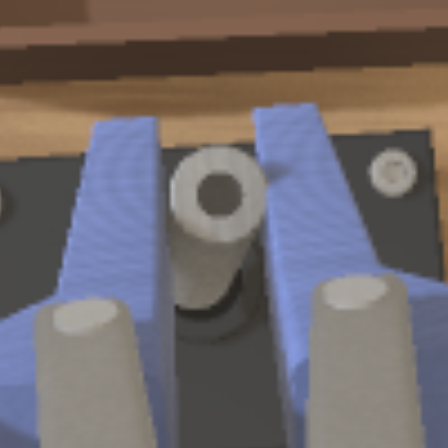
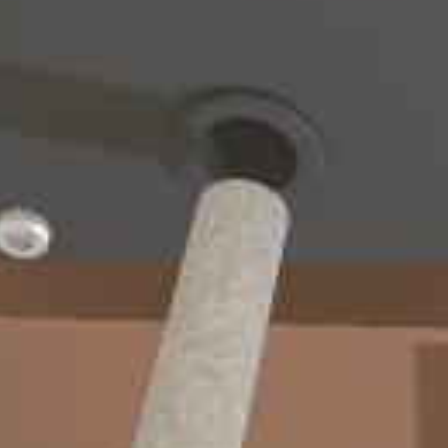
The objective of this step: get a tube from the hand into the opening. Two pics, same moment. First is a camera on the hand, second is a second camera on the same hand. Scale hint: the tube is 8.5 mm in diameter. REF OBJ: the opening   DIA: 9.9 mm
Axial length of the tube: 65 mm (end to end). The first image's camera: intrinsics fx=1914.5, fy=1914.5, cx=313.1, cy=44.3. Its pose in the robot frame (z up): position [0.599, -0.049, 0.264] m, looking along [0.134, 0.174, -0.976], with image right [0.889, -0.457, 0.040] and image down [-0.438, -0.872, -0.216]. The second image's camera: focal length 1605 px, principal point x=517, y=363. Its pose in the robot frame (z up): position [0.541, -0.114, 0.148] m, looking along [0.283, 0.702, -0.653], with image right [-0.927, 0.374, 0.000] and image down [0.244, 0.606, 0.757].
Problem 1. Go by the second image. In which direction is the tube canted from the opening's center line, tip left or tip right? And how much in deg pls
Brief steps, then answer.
Tip at x=243, y=212
20 mm back along its center line: x=205, y=373
If it were straight, that would be at x=217, y=374
The difference has a component of 12.2 px left
At about 11.81 px/mm, that's 12.2 / 11.81 = 1.0 mm
Its tail end leans asin(1.0 / 20) = 3° that way, so its tip points right
So: right, 3°
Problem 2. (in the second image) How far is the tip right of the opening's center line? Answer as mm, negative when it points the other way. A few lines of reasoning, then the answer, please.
Tip at x=243, y=212, opening at x=245, y=159
Gap along the axis ≈ 7.5 mm
Pushed straight in, it lands at x=252, y=159
Its miss has a component of 6.5 px right
Scale that way ≈ 10.45 px/mm
Offset = 6.5 / 10.45 = 0.6 mm
So: +0.6
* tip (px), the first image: x=195, y=272
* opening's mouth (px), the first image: x=201, y=278
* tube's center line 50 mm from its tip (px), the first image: x=212, y=217
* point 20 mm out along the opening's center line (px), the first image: x=198, y=261
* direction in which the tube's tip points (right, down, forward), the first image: [-0.09, 0.22, 0.97]
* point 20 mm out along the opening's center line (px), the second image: x=220, y=310
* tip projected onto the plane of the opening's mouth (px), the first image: x=196, y=278
